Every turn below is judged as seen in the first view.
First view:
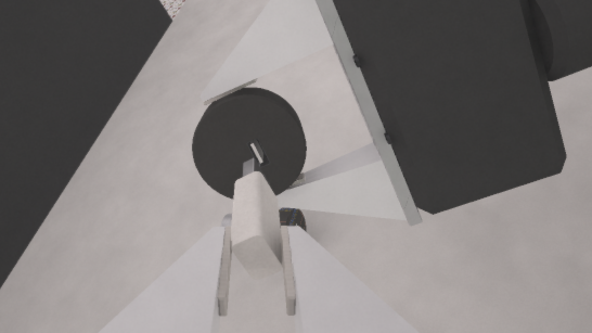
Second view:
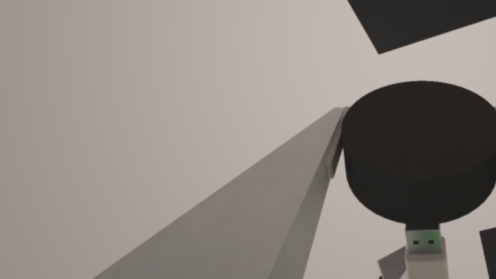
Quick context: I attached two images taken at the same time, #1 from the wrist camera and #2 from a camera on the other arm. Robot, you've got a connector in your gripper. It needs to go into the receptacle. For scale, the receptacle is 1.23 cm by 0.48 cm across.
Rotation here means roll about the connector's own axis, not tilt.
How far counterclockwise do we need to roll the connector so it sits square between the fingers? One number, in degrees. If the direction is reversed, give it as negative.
-28.0
